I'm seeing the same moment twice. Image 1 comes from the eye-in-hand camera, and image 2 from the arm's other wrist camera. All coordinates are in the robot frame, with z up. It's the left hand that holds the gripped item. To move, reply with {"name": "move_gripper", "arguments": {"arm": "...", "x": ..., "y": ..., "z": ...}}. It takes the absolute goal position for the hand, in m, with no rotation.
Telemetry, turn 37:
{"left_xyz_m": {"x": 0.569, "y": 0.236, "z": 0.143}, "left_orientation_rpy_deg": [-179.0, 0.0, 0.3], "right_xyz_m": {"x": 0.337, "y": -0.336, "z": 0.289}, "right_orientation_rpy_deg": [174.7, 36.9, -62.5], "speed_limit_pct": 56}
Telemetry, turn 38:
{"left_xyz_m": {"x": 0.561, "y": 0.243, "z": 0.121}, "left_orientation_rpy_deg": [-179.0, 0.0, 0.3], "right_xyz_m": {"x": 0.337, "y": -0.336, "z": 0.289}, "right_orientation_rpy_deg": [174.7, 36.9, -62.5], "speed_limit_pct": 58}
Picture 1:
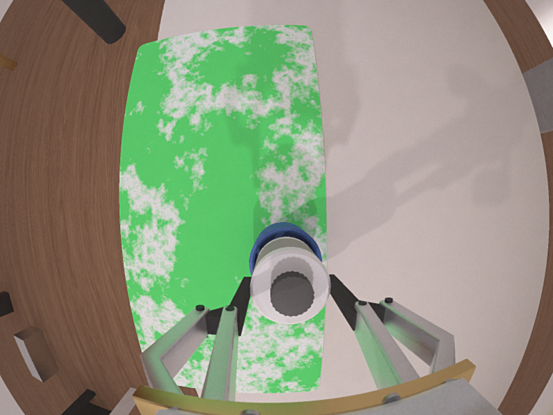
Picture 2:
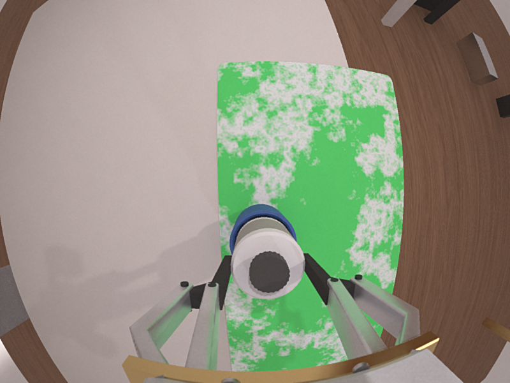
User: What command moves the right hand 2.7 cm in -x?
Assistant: {"name": "move_gripper", "arguments": {"arm": "right", "x": 0.310, "y": -0.336, "z": 0.289}}
